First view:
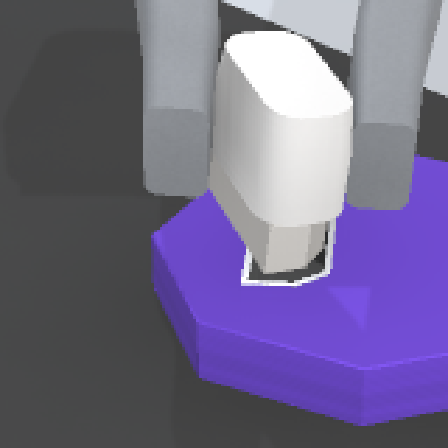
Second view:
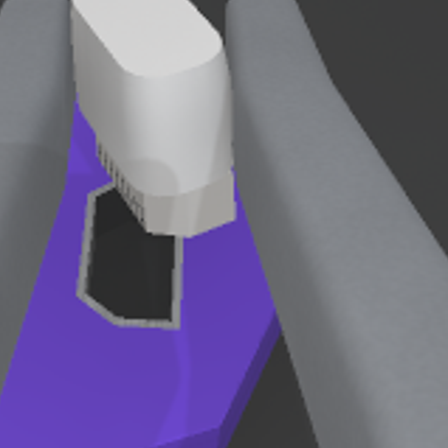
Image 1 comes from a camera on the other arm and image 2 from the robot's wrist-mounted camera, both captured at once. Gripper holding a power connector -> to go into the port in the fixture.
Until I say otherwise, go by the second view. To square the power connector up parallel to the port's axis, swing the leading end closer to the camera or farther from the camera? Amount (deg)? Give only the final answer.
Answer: farther, 5 degrees
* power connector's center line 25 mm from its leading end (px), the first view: (286, 88)
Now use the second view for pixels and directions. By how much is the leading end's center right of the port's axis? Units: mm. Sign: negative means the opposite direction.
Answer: 3
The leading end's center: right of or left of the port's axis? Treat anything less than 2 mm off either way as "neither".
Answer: right
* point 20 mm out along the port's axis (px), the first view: (292, 132)
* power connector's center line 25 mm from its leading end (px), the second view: (145, 35)
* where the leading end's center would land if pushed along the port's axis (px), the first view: (268, 261)
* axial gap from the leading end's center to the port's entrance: 7 mm
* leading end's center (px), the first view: (268, 225)
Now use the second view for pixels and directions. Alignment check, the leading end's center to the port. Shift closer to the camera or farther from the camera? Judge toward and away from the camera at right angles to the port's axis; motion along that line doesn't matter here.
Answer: closer
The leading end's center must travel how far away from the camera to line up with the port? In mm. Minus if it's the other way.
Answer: -6
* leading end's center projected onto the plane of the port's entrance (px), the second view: (157, 213)
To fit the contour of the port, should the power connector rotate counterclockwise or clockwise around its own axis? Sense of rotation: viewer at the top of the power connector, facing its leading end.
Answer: clockwise
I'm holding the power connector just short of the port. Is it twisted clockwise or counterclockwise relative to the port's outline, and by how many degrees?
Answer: Counterclockwise, 28 degrees.
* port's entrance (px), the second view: (132, 245)
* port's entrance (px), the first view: (290, 244)
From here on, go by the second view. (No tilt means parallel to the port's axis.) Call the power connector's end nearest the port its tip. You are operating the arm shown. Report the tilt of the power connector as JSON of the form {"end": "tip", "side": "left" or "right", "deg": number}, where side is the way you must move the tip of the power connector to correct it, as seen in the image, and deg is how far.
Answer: {"end": "tip", "side": "left", "deg": 6}
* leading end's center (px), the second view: (159, 181)
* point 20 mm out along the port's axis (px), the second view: (136, 143)
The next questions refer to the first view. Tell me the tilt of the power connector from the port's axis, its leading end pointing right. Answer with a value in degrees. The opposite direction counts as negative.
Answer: -6
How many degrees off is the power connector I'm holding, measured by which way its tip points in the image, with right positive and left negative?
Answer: -6°
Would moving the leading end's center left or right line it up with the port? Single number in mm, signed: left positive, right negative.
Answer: -4
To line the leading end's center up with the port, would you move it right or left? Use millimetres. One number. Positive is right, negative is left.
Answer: 4
